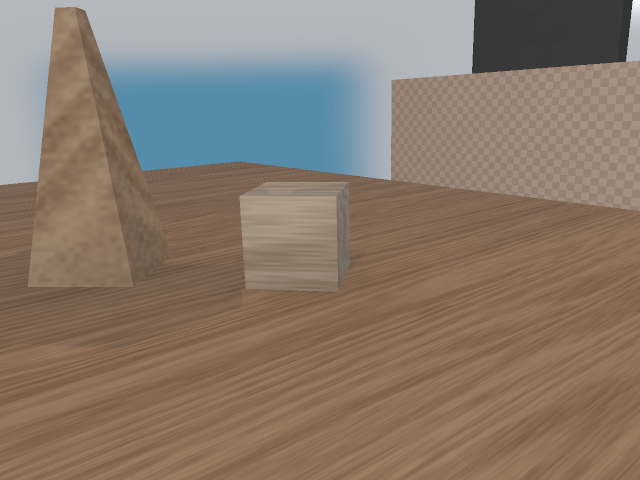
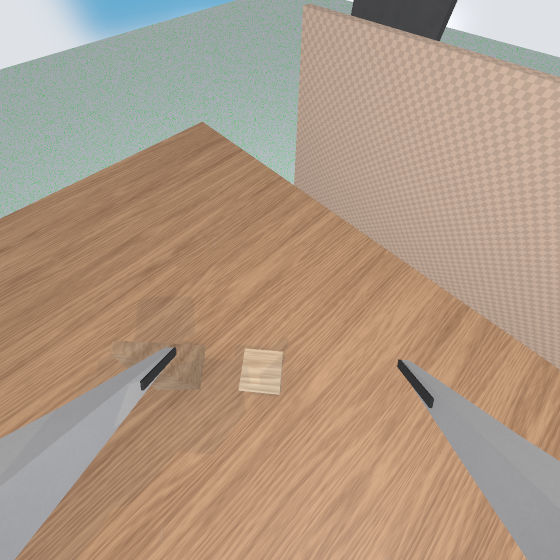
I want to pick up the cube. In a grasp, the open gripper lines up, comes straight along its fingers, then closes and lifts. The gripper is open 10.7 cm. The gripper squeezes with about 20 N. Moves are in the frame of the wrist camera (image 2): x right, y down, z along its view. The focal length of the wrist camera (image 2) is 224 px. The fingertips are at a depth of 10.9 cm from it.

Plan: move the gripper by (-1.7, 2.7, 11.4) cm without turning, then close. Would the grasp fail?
No.

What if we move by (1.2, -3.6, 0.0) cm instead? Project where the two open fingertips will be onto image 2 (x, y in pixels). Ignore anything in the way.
(201, 278) and (422, 287)

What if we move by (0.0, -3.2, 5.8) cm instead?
(212, 284) and (356, 290)

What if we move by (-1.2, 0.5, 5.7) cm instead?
(195, 333) and (340, 340)

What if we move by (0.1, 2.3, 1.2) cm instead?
(187, 385) and (386, 397)
